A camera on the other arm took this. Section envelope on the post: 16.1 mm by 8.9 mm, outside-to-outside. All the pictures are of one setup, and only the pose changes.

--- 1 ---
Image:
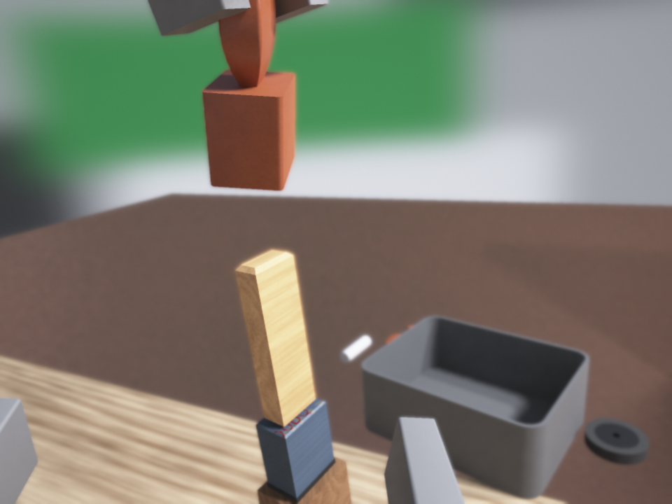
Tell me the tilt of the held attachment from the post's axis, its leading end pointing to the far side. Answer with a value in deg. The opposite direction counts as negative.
12
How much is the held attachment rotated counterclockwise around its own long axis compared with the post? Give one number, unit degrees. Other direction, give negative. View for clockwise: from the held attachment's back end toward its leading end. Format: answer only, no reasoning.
34
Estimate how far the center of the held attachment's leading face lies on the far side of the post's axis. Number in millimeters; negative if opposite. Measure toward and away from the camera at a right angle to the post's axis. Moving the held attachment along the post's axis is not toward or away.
6
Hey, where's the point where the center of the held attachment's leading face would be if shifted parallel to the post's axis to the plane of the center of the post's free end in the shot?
(269, 250)

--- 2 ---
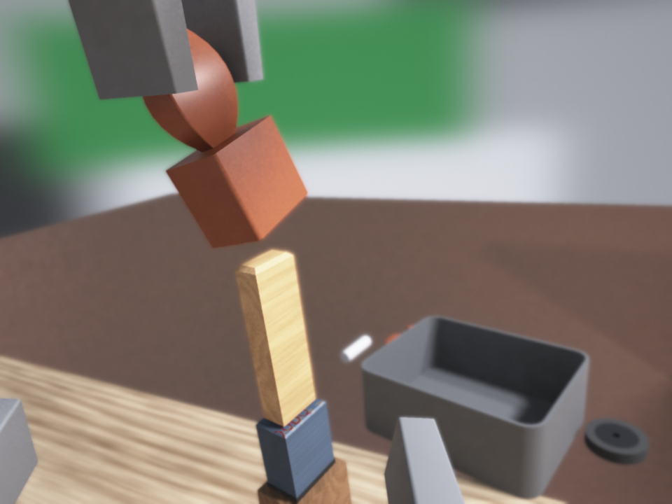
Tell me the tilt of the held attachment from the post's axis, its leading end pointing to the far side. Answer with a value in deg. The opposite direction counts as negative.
2
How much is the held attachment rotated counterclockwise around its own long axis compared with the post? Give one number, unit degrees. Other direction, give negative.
7
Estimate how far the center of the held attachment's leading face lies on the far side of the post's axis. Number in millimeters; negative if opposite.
1
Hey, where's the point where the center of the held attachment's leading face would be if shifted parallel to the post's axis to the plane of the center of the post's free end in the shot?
(268, 256)
